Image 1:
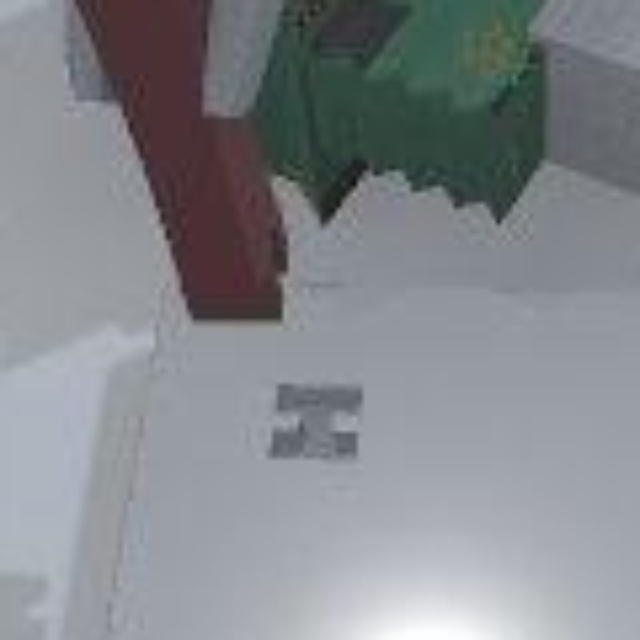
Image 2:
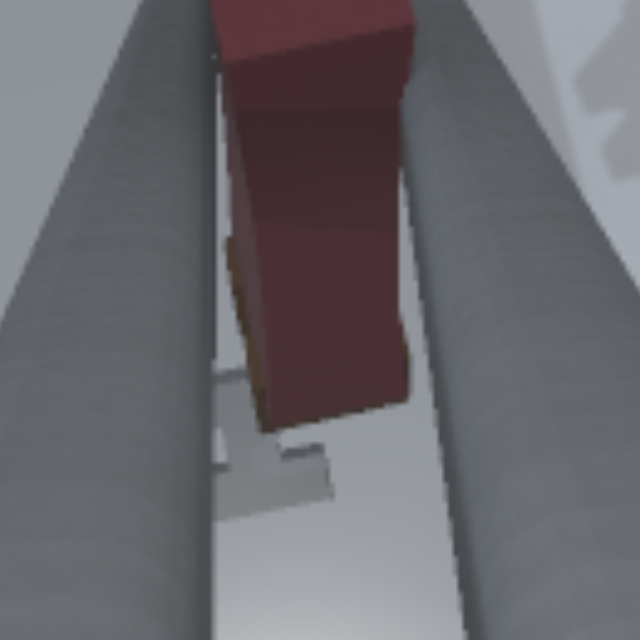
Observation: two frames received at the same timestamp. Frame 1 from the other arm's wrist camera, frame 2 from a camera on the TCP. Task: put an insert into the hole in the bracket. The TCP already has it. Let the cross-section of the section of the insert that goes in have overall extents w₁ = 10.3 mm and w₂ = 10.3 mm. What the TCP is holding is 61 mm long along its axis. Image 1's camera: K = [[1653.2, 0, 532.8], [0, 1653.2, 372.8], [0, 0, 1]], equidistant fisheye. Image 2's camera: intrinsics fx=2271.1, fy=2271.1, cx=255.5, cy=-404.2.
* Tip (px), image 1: (241, 285)
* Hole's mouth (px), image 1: (316, 422)
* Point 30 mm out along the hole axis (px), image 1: (286, 281)
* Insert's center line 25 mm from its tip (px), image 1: (204, 163)
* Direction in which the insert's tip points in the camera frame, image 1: [0.00, 0.45, 0.89]
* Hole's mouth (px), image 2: (251, 439)
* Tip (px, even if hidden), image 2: (318, 346)
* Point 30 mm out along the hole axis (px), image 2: (243, 361)
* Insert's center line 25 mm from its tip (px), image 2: (309, 206)
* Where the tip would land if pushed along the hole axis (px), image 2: (315, 424)
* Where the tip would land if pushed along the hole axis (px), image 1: (276, 422)

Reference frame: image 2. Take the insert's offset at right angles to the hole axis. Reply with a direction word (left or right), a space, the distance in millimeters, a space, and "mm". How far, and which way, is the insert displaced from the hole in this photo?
right 5 mm

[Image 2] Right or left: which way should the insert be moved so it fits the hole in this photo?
left

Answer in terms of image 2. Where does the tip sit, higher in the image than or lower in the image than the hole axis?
Higher

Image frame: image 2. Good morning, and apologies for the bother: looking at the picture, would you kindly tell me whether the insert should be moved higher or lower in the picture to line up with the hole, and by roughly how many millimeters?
Lower, by 1 mm

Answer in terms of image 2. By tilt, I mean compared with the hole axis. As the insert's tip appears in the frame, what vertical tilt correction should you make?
Tip tilted up

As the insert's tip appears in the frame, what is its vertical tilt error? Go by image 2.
Tip tilted down

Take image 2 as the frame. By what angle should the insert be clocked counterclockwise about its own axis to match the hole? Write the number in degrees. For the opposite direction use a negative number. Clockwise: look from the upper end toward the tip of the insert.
-1

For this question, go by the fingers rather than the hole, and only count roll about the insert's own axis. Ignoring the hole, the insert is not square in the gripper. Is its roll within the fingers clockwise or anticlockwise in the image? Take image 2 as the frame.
Anticlockwise

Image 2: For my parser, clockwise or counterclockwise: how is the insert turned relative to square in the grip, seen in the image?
counterclockwise

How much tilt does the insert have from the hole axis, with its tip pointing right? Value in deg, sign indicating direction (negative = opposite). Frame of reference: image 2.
+2

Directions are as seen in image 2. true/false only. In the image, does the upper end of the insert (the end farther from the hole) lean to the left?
true
